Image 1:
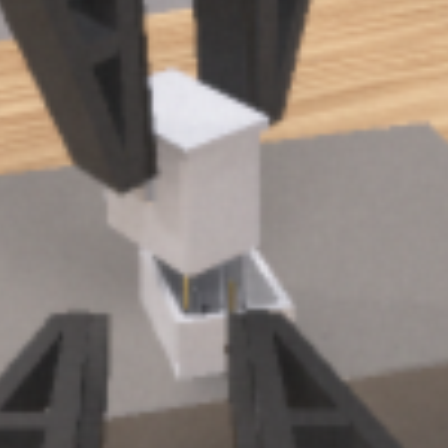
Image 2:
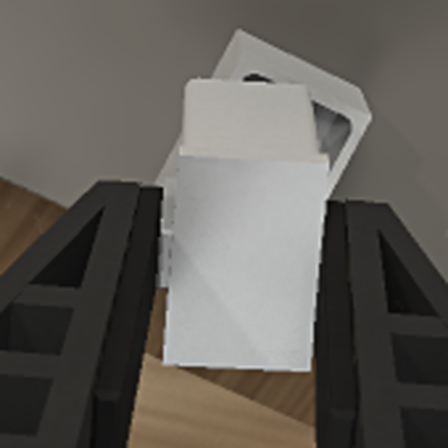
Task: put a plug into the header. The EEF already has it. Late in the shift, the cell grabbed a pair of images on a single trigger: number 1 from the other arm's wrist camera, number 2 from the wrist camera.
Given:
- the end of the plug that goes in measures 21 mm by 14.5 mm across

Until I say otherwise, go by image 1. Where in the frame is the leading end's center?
(182, 234)
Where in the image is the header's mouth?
(213, 276)
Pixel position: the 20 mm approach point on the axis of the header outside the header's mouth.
(212, 158)
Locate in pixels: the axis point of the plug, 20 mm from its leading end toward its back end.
(178, 116)
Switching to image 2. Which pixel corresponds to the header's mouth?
(260, 173)
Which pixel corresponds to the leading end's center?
(241, 166)
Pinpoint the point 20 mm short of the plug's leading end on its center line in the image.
(245, 256)
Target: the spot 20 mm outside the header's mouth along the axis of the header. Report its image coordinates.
(275, 251)
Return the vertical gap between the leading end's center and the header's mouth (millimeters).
7 mm
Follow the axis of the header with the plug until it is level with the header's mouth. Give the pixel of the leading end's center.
(237, 143)
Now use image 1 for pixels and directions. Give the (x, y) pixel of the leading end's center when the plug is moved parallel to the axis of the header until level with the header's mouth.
(183, 273)
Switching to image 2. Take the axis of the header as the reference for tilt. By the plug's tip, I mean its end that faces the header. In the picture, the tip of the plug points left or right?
right
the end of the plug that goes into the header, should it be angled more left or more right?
left
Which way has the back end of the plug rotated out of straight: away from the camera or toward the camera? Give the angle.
Away from the camera, 2°
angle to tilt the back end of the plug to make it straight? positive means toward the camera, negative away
+2°
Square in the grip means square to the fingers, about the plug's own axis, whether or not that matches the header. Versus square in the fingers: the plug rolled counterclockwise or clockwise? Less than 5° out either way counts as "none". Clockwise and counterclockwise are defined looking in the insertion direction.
none
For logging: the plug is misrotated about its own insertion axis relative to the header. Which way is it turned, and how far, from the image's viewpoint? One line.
counterclockwise 24 degrees
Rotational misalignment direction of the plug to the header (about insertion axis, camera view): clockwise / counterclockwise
counterclockwise
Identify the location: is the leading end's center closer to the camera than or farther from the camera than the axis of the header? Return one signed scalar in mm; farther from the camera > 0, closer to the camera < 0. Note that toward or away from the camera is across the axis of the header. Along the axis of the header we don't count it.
-4
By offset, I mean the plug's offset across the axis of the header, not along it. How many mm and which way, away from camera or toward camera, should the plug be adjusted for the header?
4 mm away from the camera.
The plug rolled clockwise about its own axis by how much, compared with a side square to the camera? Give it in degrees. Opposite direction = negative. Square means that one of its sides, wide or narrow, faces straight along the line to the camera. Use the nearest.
+6
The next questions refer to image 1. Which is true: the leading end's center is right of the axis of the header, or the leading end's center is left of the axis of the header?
Left
